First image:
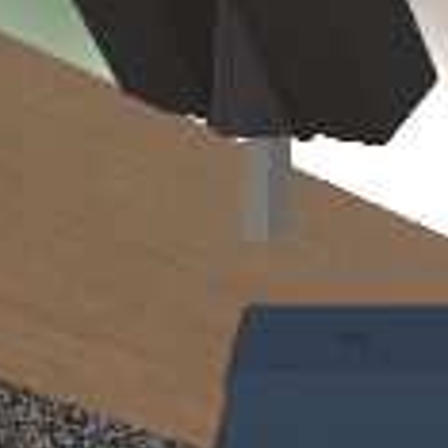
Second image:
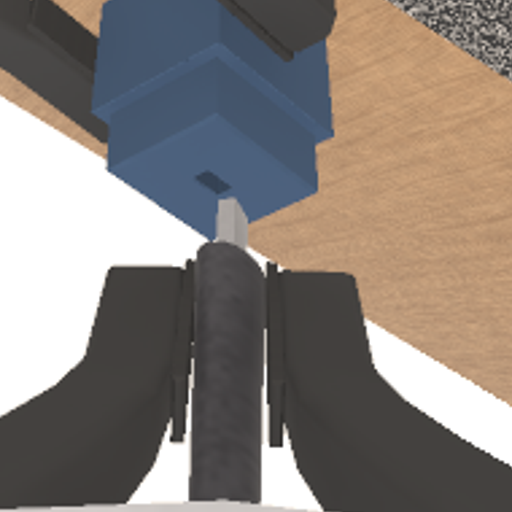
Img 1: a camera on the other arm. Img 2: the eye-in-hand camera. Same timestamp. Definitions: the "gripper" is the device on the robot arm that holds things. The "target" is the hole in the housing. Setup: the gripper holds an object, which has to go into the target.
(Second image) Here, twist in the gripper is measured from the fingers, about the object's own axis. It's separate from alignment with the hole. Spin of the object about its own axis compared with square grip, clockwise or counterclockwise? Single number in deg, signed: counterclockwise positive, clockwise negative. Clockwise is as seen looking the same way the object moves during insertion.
+20
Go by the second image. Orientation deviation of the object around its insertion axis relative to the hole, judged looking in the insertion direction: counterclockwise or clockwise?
clockwise
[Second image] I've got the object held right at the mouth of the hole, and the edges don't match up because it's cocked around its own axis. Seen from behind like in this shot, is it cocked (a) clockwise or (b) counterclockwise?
a
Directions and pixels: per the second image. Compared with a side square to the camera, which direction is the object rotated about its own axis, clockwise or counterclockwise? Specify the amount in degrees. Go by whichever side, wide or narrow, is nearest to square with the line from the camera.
Can't tell exactly from this view: somewhere between 2° counterclockwise and 31° counterclockwise. A closer look or another angle would help.
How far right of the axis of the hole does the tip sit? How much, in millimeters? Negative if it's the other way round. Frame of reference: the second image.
+2.0
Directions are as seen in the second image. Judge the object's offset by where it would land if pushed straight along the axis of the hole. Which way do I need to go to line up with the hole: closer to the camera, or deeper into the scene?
Deeper into the scene.
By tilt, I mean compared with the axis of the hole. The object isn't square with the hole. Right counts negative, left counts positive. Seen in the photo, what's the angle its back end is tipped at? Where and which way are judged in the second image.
2°
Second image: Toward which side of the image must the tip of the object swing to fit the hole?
Left
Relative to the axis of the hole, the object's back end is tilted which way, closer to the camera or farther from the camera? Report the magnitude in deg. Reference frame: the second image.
1° farther
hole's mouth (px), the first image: [351, 335]
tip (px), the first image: [265, 236]
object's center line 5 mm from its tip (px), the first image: [268, 154]
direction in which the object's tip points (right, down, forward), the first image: [-0.04, 0.99, 0.12]
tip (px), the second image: [233, 208]
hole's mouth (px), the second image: [213, 184]
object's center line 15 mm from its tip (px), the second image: [229, 357]
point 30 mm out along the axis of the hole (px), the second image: [210, 476]
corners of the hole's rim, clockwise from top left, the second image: [193, 178], [207, 171], [232, 189], [218, 196]
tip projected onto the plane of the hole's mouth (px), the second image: [232, 150]
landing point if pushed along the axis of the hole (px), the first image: [266, 348]
